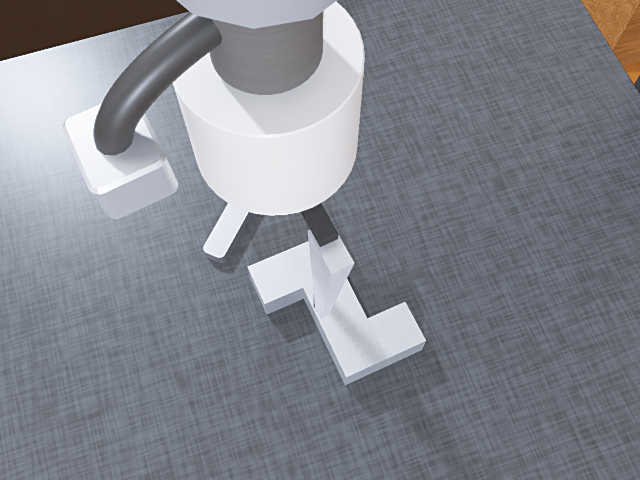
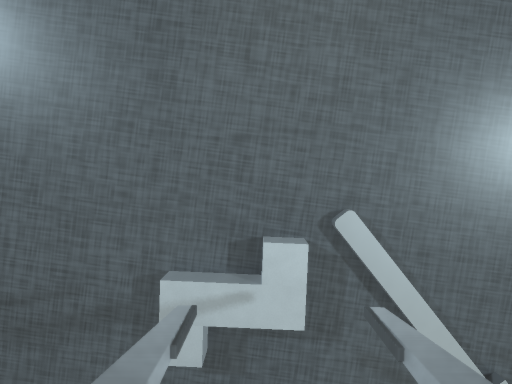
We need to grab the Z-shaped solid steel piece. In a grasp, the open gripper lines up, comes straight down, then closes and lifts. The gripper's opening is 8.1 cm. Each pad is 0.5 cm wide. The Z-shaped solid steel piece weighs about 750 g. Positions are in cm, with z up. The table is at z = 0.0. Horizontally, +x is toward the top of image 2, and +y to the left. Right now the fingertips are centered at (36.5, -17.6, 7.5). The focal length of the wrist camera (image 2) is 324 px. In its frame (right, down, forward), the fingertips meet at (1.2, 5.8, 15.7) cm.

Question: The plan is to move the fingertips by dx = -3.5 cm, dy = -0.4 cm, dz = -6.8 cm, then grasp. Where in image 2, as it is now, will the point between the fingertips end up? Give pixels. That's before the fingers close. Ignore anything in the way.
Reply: (280, 319)

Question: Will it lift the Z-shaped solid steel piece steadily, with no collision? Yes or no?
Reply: No

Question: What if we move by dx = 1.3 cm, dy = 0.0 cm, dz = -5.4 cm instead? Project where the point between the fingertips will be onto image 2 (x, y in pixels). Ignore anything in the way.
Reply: (275, 256)

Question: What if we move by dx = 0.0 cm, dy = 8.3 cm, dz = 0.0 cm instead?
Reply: (110, 309)

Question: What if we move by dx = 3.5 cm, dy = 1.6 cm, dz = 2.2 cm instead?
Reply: (245, 247)
